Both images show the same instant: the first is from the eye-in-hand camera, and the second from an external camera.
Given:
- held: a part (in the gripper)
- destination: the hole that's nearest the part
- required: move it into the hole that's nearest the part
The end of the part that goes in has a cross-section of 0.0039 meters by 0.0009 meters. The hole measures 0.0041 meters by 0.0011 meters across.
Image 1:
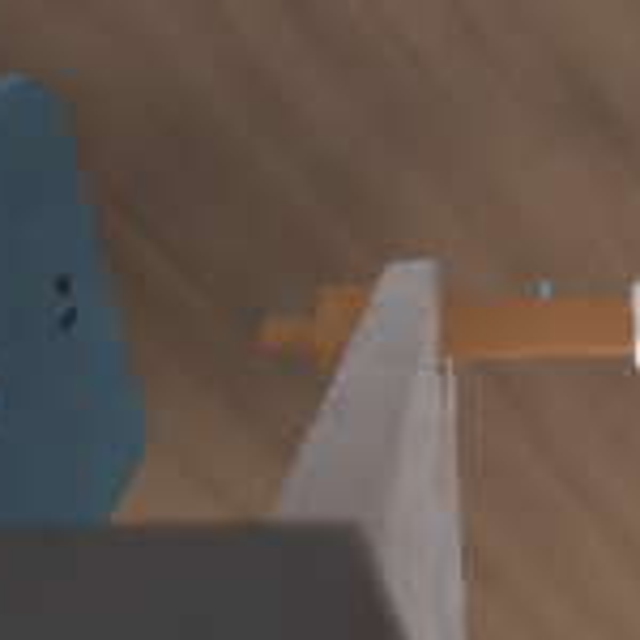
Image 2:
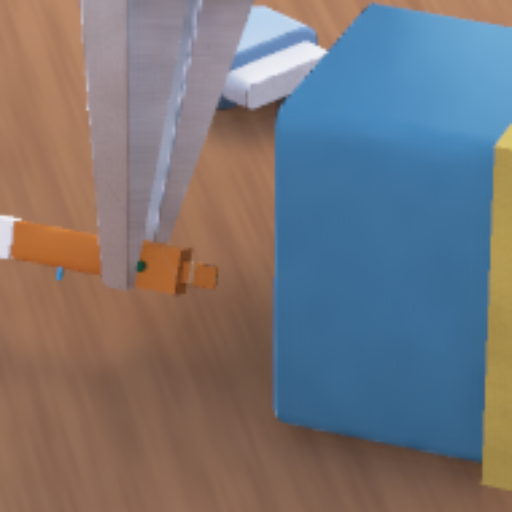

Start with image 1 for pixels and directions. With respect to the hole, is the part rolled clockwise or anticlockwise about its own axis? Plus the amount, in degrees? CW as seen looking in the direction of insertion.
Unclear from this view: probably between 5° clockwise and 42° anticlockwise. A closer look or another angle would help.

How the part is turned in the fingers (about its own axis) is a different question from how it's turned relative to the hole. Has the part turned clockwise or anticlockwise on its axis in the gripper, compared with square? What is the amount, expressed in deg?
Can't tell exactly from this view: somewhere between 6° clockwise and 41° anticlockwise. I'd look again from closer, or from another side.

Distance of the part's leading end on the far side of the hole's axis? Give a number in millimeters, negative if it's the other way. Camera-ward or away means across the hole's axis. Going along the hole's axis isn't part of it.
0.0

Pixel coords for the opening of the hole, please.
[70, 318]

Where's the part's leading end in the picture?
[263, 334]

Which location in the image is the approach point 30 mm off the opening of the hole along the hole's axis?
[379, 309]

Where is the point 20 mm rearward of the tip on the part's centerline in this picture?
[471, 329]

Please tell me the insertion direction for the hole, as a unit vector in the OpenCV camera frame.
[-1.00, 0.03, 0.04]

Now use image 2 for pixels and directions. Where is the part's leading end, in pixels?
[216, 278]

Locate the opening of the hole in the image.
[320, 309]

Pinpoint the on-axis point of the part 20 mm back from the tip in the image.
[103, 256]

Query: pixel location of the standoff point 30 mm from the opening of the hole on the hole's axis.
[148, 276]

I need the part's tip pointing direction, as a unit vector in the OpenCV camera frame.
[0.96, 0.19, -0.21]

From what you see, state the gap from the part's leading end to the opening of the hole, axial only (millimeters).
18.8

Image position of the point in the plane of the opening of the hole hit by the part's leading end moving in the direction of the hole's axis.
[324, 299]

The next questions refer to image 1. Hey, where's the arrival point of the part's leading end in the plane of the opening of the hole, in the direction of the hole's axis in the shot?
[71, 339]
